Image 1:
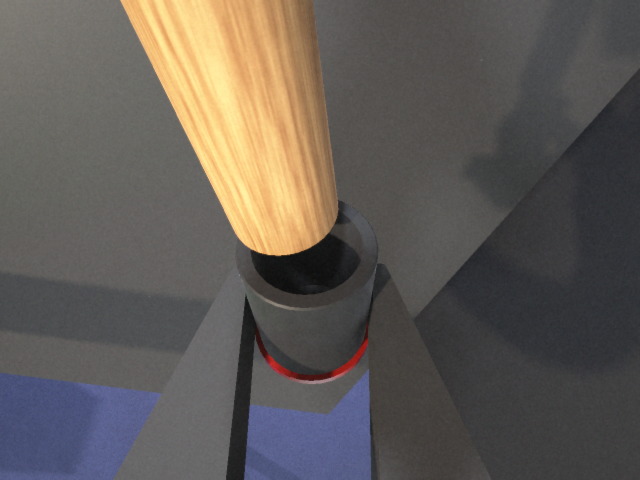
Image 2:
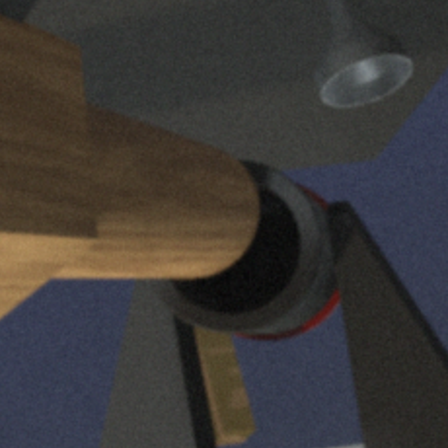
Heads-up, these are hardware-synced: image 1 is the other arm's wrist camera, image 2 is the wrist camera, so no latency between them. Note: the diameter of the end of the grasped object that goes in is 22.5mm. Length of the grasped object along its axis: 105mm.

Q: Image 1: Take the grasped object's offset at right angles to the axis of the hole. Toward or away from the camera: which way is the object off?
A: Away from the camera
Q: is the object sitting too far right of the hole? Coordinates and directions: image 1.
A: no
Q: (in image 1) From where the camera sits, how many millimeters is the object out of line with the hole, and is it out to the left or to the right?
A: 4 mm, to the left
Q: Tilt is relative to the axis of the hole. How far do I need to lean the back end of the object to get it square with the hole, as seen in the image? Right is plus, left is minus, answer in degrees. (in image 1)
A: 5.8°
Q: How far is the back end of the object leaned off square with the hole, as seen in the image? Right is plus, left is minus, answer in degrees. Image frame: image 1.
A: -5.8°
